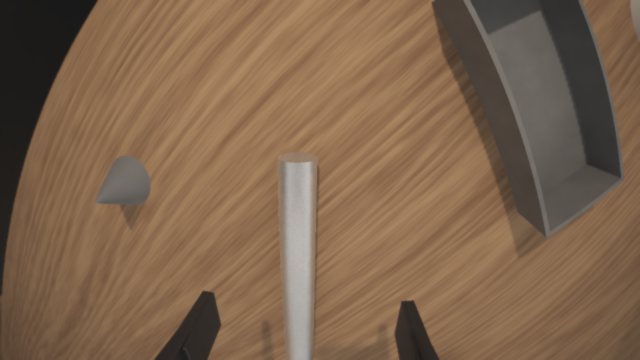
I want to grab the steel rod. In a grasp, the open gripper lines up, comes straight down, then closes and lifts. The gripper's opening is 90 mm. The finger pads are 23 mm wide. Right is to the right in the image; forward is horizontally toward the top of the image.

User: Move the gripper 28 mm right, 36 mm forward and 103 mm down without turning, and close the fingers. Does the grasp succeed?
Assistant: No
